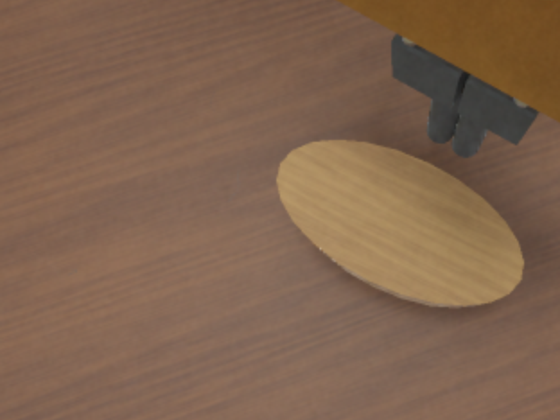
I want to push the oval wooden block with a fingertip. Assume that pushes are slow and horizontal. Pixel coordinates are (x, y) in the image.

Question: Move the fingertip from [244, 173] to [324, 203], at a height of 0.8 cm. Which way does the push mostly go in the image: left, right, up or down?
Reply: right

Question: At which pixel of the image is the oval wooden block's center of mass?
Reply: [398, 228]

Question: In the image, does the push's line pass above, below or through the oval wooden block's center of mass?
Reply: Through it

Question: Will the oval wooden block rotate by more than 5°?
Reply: No.
